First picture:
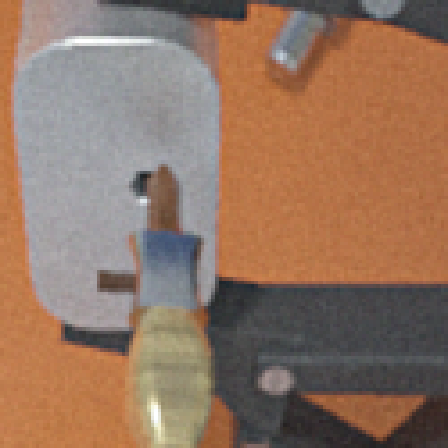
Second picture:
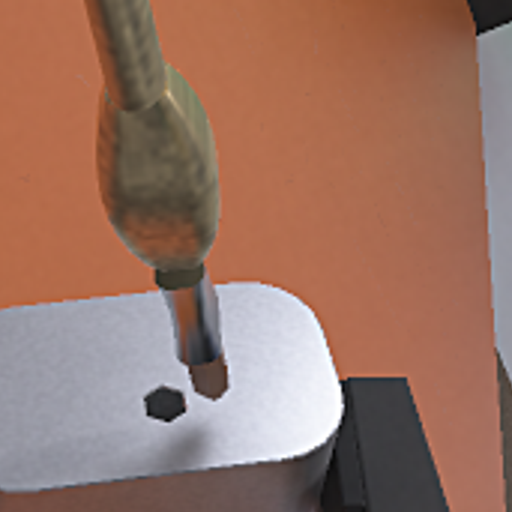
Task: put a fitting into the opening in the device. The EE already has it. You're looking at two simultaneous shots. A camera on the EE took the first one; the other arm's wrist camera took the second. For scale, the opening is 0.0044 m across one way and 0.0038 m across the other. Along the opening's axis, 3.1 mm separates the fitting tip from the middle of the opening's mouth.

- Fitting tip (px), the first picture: (163,168)
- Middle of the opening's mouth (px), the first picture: (148,186)
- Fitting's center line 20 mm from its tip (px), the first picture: (166,309)
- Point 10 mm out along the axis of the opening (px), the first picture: (147,239)
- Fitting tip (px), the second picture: (214,394)
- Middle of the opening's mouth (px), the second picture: (164,403)
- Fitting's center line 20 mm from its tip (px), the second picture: (181,260)
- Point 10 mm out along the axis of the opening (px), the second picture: (167,339)
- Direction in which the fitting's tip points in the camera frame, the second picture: [0.19, 0.53, 0.83]
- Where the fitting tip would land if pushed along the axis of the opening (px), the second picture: (212,413)
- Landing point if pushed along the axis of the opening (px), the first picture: (163,152)
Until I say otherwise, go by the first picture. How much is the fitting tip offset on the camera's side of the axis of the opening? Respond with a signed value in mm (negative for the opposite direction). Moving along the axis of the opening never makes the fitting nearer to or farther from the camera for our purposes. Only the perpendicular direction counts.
+4.5
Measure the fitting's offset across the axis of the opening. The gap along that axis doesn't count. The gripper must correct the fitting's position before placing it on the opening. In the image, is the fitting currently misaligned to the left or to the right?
To the right
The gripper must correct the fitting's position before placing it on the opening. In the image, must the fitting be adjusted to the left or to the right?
To the left
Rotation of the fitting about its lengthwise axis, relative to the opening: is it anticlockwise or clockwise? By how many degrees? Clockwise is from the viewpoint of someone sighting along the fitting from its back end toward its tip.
8° clockwise
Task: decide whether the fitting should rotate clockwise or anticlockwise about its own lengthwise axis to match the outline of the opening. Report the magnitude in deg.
8° anticlockwise
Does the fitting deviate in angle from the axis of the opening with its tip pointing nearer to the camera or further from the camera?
Nearer
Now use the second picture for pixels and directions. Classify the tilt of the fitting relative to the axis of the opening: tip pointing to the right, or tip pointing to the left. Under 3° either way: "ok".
Right
